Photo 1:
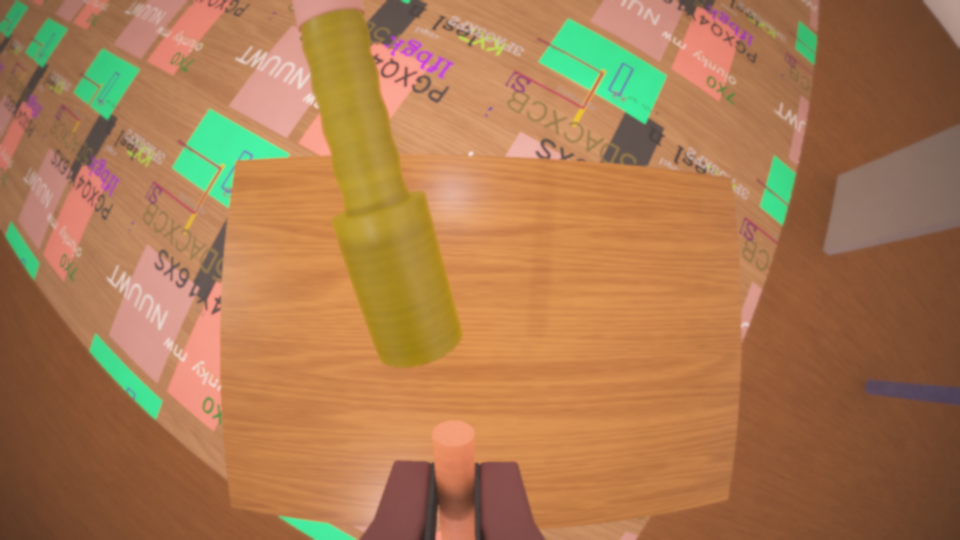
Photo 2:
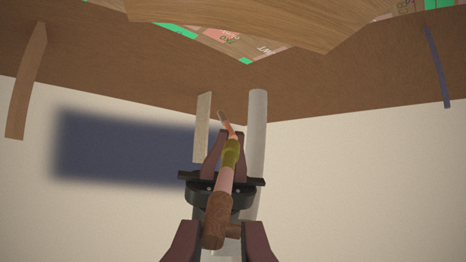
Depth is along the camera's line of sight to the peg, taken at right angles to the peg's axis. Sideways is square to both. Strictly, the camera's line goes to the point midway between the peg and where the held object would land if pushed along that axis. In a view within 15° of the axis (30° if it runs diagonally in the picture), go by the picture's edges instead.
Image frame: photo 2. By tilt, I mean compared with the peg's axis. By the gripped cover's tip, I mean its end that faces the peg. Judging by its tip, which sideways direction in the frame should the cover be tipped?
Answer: Left
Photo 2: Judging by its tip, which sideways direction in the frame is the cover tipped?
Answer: Right
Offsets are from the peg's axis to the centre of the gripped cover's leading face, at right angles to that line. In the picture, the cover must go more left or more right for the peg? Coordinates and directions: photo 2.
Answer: More right
